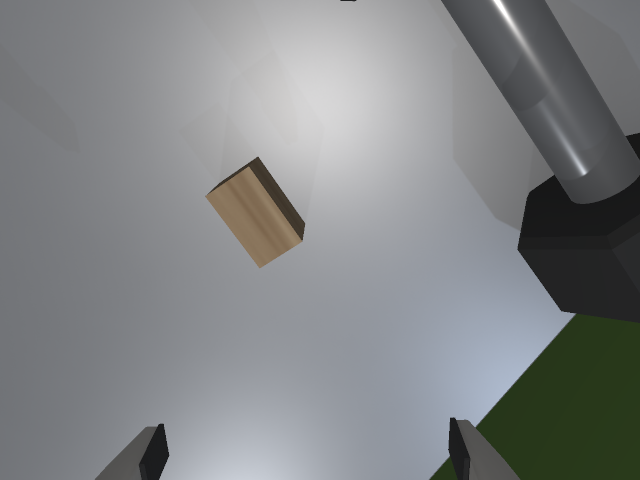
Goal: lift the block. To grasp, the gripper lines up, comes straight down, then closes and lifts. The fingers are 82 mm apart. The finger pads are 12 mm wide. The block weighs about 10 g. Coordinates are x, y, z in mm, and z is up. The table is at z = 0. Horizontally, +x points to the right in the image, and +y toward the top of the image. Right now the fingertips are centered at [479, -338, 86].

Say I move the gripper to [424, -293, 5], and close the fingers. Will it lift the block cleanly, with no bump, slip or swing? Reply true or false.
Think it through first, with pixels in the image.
Open fingertips: [88, 213] and [281, 207]
Their height above the table: 5 mm
Way in: a finger hits the block at [276, 205].
Answer: false

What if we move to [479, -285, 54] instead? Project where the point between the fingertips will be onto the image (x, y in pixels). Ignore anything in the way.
[309, 227]

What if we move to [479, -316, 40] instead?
[311, 297]
